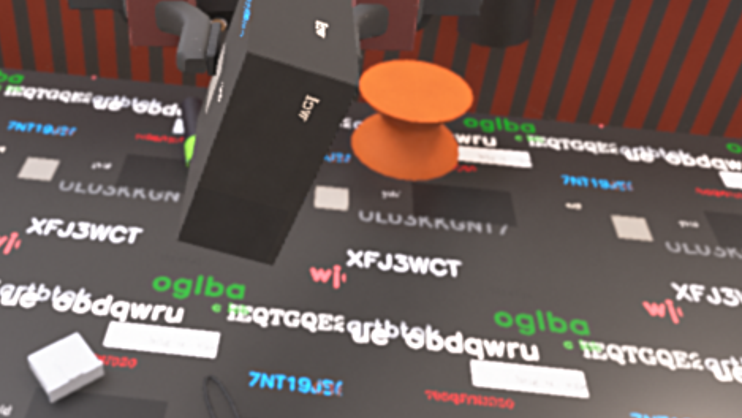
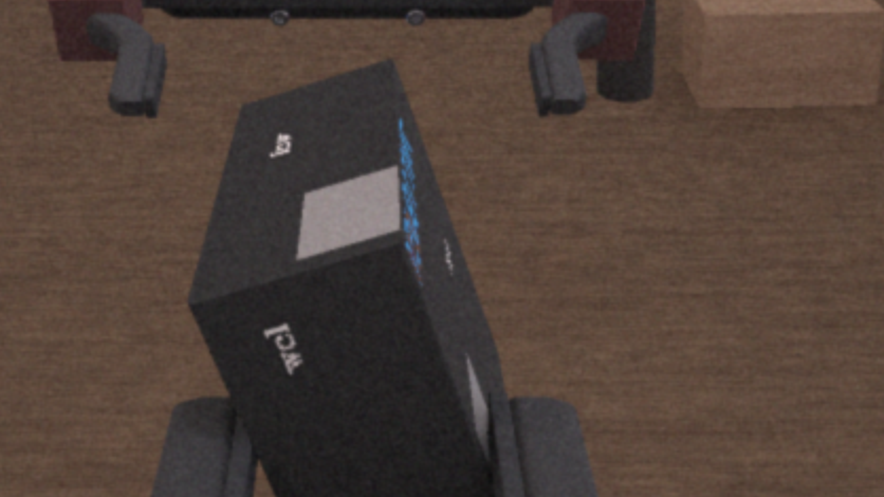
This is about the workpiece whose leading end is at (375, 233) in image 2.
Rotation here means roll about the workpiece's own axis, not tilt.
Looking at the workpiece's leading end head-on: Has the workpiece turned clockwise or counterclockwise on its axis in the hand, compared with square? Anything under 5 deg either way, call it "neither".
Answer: Clockwise

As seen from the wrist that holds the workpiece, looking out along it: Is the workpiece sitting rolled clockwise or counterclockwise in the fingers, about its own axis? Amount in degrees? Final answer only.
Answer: 19 deg counterclockwise

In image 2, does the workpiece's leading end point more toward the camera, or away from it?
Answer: Away
